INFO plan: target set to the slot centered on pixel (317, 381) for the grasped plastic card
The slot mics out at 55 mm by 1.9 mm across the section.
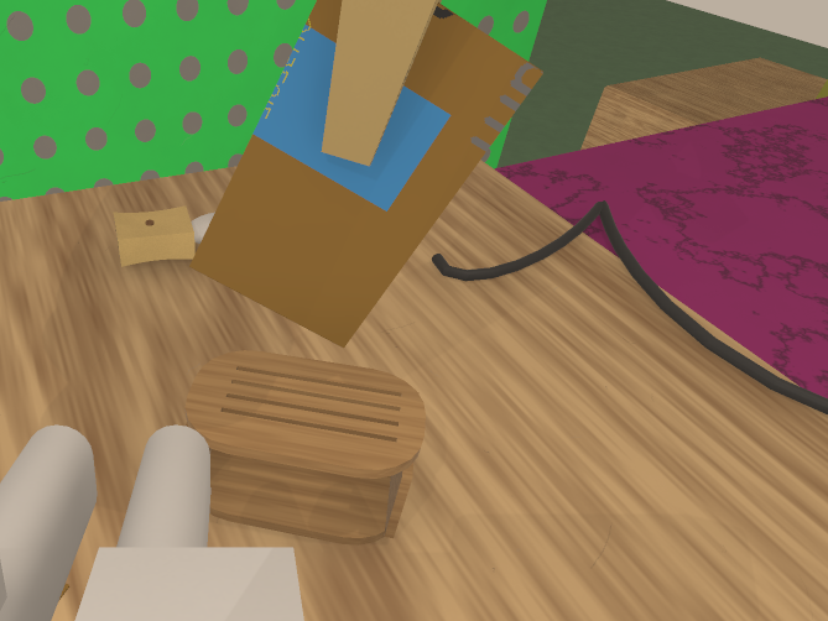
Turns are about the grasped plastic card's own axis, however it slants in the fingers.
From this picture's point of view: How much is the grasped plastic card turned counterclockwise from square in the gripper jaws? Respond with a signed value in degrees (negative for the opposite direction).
+9.6
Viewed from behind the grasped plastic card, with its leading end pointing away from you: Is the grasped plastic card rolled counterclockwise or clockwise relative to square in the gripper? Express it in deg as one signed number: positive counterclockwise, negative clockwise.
+9.6
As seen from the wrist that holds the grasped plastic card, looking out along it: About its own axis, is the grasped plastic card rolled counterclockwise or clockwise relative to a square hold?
Counterclockwise
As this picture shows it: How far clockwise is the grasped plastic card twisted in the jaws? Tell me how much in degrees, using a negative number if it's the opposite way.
-9.6
